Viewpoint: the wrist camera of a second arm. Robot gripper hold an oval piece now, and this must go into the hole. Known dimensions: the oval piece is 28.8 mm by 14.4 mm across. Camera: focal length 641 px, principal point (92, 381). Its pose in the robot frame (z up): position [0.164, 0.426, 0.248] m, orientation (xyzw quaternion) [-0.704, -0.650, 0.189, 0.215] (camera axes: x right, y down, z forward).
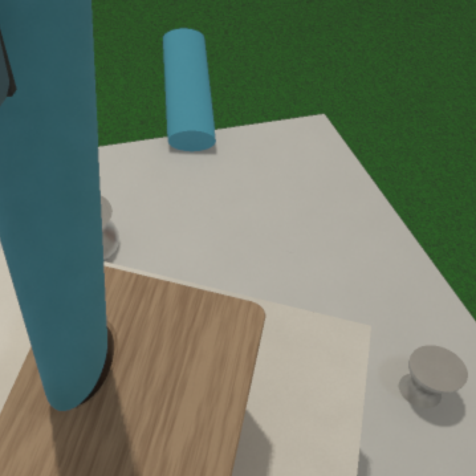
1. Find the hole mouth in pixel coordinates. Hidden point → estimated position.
(83, 360)
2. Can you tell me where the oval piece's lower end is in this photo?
(75, 359)
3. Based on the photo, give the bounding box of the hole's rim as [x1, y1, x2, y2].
[52, 319, 114, 404]
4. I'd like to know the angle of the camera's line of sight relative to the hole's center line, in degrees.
35
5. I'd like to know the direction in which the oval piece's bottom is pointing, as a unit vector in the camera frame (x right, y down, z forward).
[0.04, 0.40, 0.92]
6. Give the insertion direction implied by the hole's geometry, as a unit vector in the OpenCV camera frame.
[-0.01, 0.55, 0.84]
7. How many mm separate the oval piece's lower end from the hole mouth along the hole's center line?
9.6 mm
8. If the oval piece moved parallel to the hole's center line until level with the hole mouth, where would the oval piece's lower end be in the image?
(76, 380)
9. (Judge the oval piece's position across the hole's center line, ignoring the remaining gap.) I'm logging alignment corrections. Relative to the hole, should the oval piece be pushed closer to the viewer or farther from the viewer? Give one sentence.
It should be pushed farther from the viewer.
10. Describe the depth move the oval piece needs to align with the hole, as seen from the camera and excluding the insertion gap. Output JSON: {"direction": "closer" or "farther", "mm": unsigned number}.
{"direction": "farther", "mm": 6.4}
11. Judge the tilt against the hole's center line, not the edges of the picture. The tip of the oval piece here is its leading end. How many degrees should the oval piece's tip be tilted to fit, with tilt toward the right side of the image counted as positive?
-3°
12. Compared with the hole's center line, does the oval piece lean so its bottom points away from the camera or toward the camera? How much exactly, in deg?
10 deg away
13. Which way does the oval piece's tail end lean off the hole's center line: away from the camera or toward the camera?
toward
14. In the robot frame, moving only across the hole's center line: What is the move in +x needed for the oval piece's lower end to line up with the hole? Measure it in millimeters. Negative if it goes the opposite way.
-6.3
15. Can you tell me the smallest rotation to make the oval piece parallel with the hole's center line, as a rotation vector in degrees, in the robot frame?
[-4, -10, 0]
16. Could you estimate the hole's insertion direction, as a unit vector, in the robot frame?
[0.00, 0.00, -1.00]
